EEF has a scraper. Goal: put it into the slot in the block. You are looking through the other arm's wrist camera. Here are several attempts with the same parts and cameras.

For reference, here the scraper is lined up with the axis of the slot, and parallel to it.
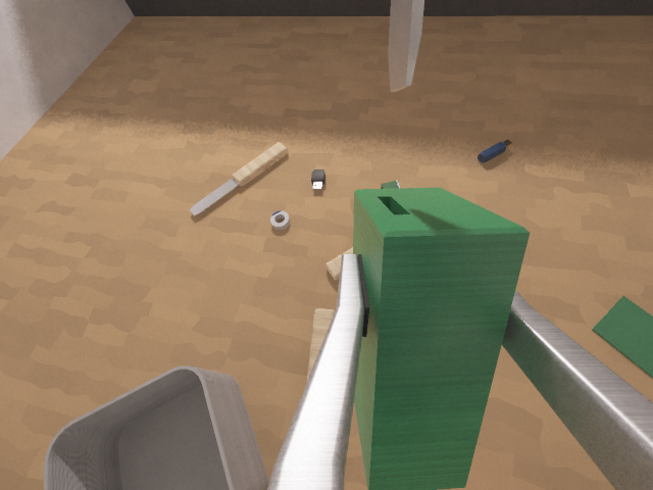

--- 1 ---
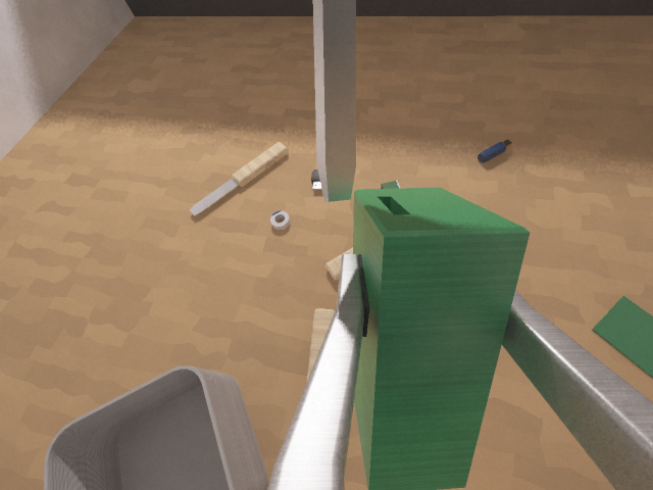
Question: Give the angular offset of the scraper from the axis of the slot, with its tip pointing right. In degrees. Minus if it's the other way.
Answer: +1.6
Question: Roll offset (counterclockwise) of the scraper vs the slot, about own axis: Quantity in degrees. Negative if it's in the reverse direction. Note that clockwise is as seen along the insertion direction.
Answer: -30.1
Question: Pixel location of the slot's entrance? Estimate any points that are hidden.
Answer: (392, 204)
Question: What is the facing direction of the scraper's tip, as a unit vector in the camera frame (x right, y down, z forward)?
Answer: [0.02, 0.98, 0.20]

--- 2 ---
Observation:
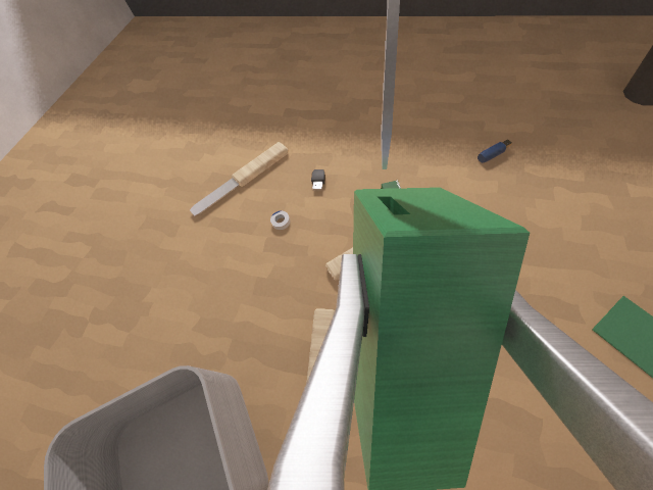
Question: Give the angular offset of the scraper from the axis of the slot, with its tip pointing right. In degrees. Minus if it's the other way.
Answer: 0.0
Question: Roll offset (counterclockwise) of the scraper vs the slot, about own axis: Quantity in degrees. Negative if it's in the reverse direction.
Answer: -11.7
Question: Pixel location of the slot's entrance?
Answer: (392, 204)
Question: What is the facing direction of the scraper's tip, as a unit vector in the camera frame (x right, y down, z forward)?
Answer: [0.01, 0.93, 0.38]

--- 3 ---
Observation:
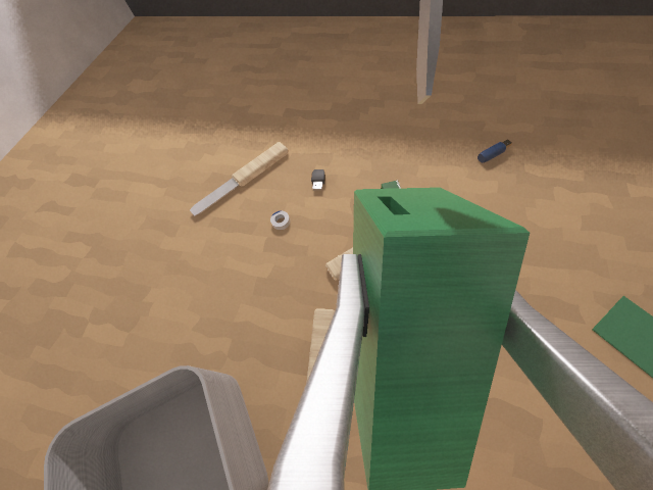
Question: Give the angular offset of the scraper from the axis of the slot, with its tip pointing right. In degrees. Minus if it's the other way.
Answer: +1.9
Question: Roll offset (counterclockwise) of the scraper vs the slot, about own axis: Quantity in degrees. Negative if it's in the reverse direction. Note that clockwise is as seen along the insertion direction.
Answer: -11.7
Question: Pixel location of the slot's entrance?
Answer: (392, 204)
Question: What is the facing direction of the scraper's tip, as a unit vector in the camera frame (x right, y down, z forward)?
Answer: [0.03, 0.95, 0.31]

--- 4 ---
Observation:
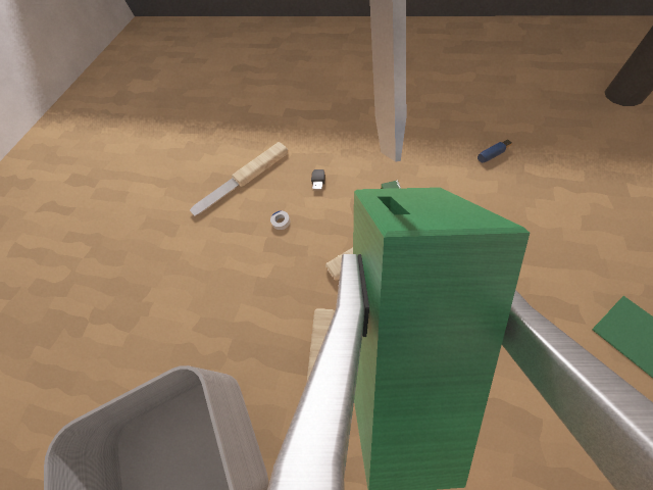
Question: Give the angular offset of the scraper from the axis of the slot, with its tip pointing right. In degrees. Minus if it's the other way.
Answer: +5.1
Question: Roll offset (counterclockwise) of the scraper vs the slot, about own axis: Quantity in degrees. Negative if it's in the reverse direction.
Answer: +0.9
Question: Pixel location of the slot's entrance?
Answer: (392, 204)
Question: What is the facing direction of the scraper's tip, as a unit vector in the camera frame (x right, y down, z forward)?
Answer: [0.12, 0.89, 0.44]

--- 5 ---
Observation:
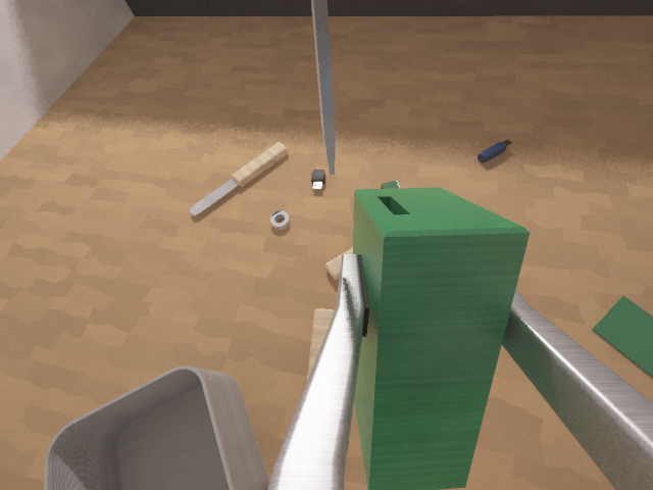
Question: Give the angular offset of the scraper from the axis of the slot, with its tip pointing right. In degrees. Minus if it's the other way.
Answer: +2.3
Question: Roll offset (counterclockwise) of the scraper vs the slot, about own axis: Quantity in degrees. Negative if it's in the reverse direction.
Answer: 0.0
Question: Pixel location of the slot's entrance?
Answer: (392, 204)
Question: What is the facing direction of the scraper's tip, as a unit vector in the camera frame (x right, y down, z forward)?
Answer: [0.07, 0.83, 0.55]

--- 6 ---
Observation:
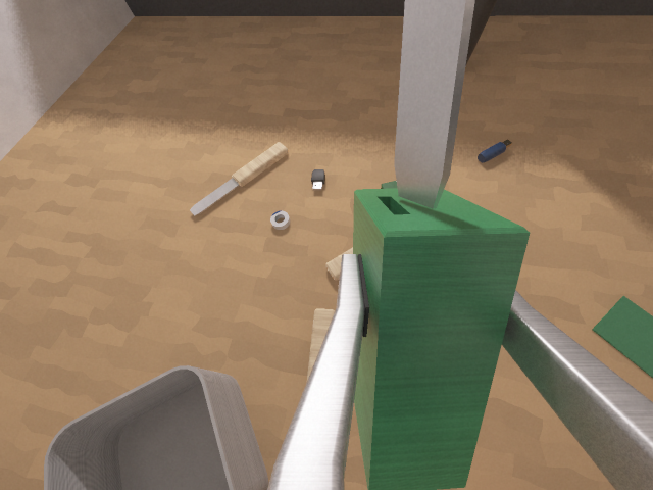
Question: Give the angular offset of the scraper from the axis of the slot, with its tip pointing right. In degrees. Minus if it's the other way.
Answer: 0.0
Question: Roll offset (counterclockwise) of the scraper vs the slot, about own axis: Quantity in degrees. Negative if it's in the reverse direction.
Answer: +21.8
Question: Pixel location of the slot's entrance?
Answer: (392, 204)
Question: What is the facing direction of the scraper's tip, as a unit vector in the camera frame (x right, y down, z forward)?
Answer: [0.02, 0.91, 0.42]

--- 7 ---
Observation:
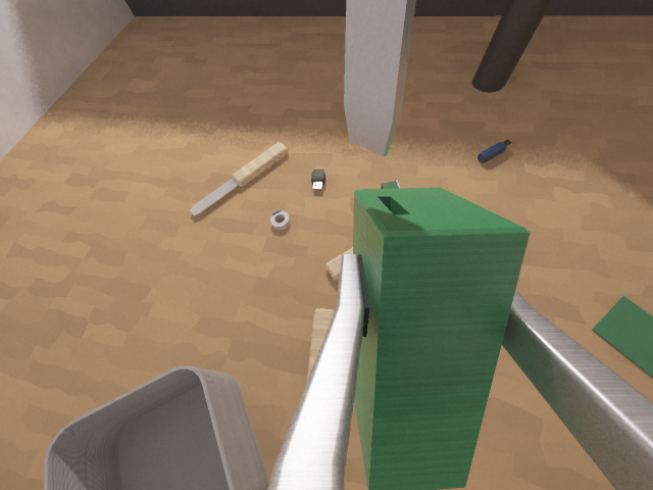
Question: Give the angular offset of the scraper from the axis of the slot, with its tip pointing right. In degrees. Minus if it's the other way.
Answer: -2.9
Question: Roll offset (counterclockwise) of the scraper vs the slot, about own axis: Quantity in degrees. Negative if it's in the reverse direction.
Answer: +29.5
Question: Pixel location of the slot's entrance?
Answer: (392, 204)
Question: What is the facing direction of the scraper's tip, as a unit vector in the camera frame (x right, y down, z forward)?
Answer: [0.00, 0.80, 0.60]
